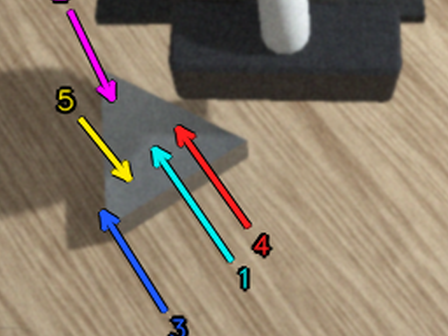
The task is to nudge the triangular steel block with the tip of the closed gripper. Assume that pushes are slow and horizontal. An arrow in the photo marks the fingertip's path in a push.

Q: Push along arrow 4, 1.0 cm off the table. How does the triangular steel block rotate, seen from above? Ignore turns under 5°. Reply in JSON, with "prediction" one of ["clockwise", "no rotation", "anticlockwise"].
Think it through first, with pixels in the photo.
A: The push goes from (247, 225) to (178, 128).
In the photo, it goes mostly up.
The center of mass is at (153, 151).
The push's line passes right of the center of mass.
Pushing up, right of the center of mass, turns it counterclockwise.
Answer: {"prediction": "anticlockwise"}
